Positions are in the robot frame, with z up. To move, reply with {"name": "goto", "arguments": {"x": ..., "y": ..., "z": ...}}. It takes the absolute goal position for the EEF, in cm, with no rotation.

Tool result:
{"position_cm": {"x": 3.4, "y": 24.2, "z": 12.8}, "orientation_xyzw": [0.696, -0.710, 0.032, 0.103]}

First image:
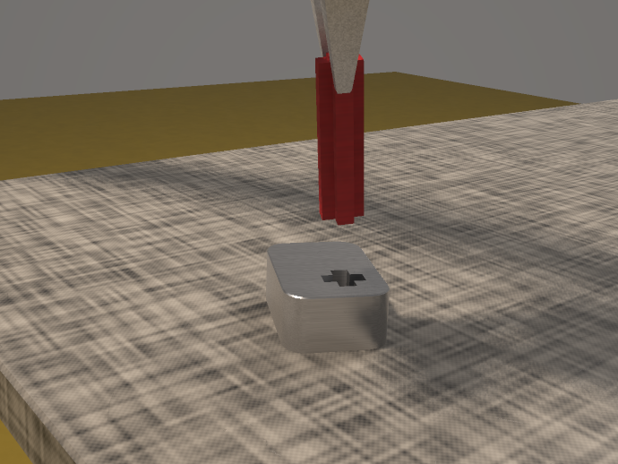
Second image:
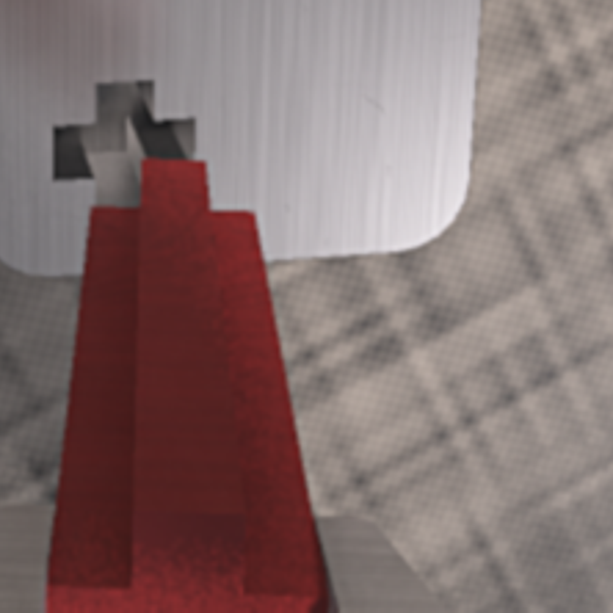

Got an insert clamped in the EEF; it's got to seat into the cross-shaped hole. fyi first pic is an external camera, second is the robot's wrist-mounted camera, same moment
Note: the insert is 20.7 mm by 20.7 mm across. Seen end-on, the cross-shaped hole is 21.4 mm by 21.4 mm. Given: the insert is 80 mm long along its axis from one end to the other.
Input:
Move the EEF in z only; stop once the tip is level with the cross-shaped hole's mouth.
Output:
{"name": "goto", "arguments": {"x": 3.4, "y": 24.2, "z": 9.5}}
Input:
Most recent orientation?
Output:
[0.696, -0.710, 0.032, 0.103]
